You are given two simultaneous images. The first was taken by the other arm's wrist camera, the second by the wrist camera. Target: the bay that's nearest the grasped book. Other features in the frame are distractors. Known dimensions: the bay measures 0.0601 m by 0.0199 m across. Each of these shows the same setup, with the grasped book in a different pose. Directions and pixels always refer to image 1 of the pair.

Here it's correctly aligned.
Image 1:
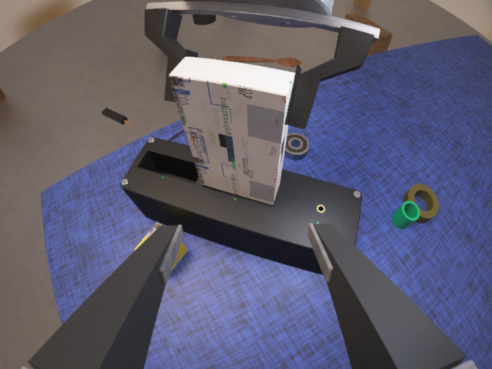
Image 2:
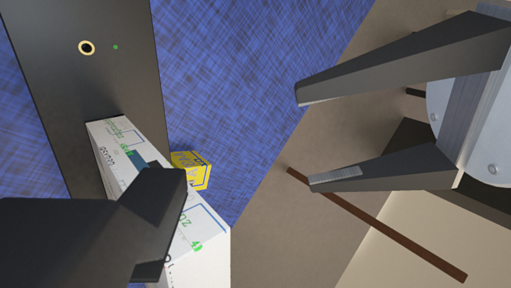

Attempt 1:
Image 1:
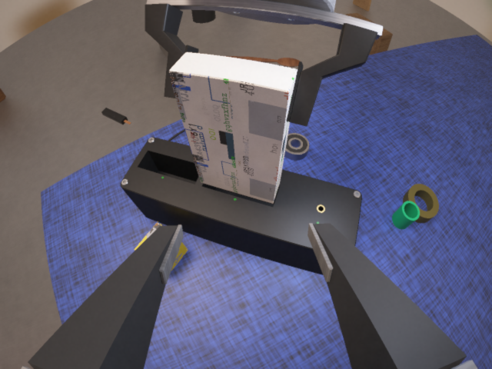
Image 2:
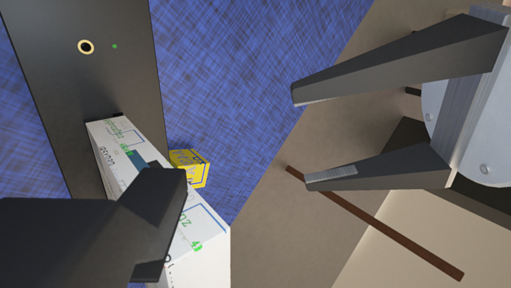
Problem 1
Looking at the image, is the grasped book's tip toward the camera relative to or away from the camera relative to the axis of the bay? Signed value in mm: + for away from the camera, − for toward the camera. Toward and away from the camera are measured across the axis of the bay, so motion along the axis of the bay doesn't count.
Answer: 0.1
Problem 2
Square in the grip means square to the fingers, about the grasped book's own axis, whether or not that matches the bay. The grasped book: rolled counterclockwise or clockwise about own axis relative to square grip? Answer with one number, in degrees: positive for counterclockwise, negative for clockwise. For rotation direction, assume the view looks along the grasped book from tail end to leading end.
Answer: 0
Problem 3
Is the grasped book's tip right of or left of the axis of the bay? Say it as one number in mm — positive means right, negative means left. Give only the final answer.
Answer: -0.1
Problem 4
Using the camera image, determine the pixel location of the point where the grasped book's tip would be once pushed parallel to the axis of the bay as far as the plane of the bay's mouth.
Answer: (240, 186)
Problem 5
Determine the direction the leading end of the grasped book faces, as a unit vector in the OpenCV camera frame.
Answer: [0.02, 0.51, 0.86]
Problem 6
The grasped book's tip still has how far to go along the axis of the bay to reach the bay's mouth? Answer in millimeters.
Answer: 4.8 mm

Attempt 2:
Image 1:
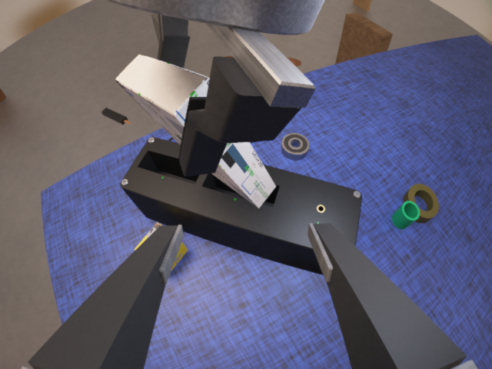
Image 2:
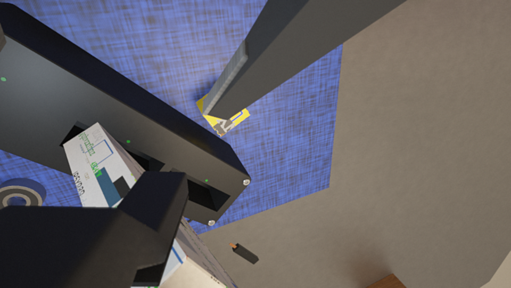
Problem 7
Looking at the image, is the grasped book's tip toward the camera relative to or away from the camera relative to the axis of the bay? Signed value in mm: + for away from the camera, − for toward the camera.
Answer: -2.2
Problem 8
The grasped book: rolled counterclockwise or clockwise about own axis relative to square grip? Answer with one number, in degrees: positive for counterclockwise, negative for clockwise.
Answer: 25
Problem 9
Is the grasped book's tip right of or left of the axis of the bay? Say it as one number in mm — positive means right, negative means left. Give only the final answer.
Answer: -1.6
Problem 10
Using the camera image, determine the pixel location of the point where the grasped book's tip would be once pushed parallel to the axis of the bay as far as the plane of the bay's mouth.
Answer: (238, 188)
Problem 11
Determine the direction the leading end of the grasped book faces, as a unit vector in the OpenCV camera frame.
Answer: [0.32, 0.38, 0.86]
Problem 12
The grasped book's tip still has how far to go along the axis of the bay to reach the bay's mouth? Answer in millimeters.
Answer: 17.8 mm

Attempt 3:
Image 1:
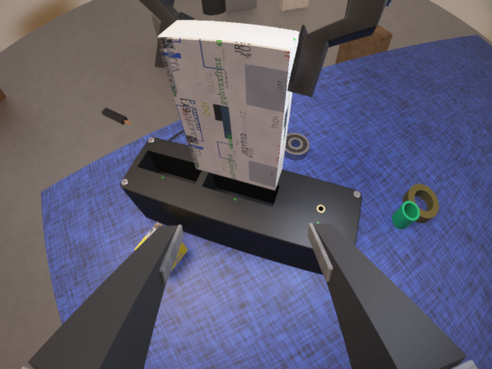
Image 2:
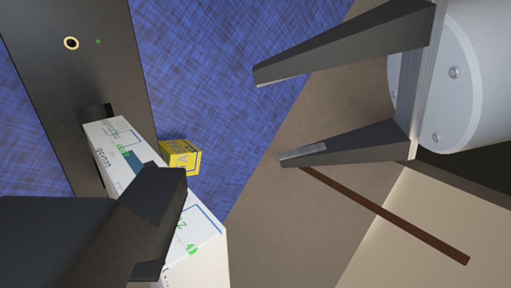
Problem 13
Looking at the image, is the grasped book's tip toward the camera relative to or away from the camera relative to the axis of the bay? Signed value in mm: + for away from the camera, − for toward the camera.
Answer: -0.2
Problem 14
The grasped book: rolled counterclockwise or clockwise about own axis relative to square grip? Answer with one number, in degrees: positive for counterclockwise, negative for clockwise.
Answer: 3
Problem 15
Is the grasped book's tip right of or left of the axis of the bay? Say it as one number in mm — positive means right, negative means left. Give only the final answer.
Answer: -0.1
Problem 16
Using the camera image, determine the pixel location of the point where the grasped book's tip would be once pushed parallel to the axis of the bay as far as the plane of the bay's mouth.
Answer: (240, 186)
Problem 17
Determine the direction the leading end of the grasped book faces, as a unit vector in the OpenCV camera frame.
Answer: [0.03, 0.51, 0.86]
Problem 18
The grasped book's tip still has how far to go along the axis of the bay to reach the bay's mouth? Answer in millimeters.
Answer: 24.9 mm

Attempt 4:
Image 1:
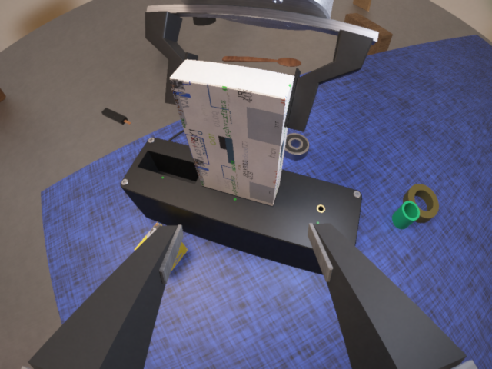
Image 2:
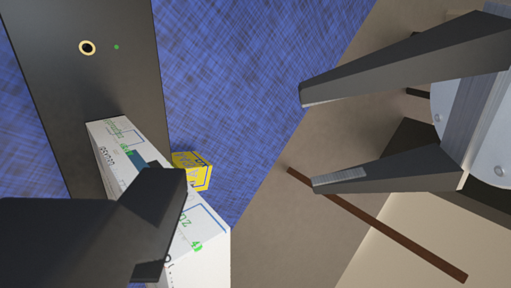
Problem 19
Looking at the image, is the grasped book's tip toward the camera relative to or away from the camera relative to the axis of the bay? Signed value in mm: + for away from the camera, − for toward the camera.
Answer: 0.1
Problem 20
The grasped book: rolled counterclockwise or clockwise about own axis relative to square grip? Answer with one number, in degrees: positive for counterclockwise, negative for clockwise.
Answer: 0
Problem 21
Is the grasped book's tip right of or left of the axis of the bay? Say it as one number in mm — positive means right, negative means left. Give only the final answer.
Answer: -0.2
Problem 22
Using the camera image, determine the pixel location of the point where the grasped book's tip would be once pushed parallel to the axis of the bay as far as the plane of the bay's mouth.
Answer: (240, 186)
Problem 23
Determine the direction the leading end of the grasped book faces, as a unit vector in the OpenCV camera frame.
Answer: [0.03, 0.51, 0.86]
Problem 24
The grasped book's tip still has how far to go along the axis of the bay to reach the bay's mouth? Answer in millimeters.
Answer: 0.2 mm
